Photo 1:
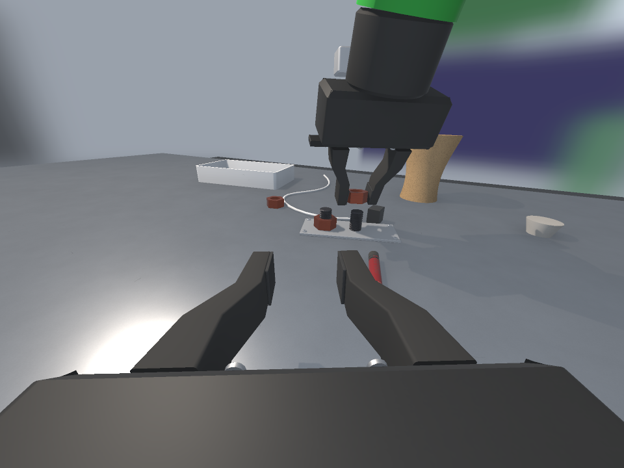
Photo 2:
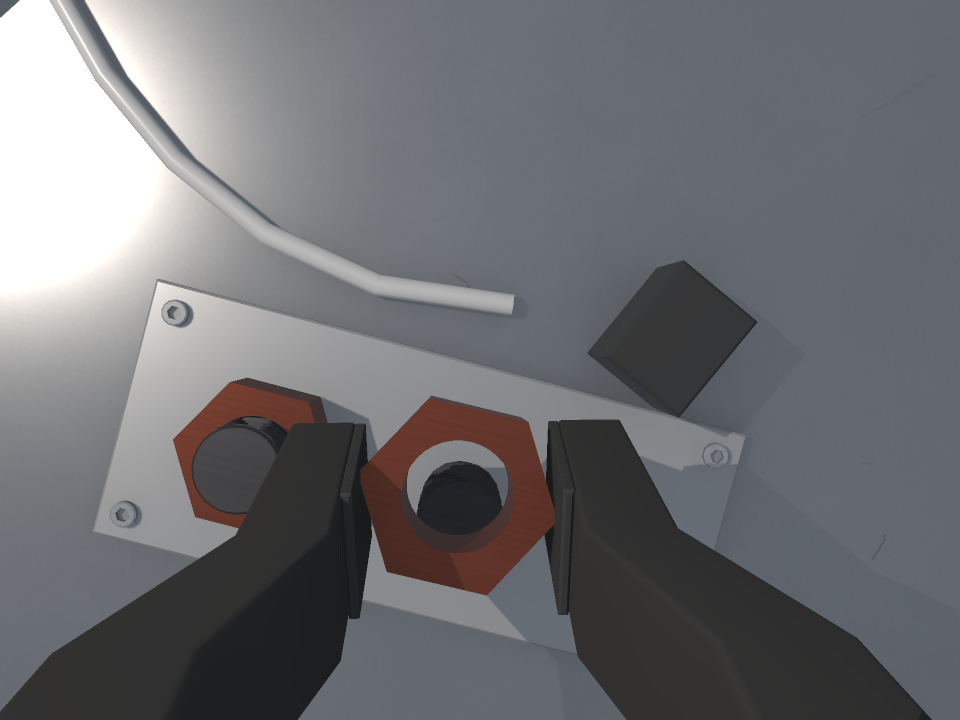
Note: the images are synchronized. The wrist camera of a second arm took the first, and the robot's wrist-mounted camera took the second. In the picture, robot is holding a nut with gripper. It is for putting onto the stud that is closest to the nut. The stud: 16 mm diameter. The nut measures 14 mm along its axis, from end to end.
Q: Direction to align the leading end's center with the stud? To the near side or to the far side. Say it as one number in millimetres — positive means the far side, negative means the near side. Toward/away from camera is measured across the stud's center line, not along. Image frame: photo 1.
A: -9

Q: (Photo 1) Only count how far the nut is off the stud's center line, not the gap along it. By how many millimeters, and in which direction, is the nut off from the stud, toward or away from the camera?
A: 9 mm away from the camera

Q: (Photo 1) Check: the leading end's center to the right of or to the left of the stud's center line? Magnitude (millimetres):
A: left, 4 mm

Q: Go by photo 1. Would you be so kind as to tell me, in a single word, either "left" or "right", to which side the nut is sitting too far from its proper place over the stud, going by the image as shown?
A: left

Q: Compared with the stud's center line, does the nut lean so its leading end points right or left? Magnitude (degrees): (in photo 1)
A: right, 1 degree

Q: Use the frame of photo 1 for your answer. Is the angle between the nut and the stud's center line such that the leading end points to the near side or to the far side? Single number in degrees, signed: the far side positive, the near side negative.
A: -3
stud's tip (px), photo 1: (357, 211)
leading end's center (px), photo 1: (355, 201)
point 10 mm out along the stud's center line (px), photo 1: (358, 203)
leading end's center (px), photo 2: (457, 484)
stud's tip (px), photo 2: (460, 528)
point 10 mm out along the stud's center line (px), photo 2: (460, 542)
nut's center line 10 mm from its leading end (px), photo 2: (457, 493)
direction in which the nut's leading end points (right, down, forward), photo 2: [-0.03, 0.01, 1.00]
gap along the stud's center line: 10 mm
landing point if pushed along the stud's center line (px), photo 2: (457, 474)
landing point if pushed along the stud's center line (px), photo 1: (354, 208)
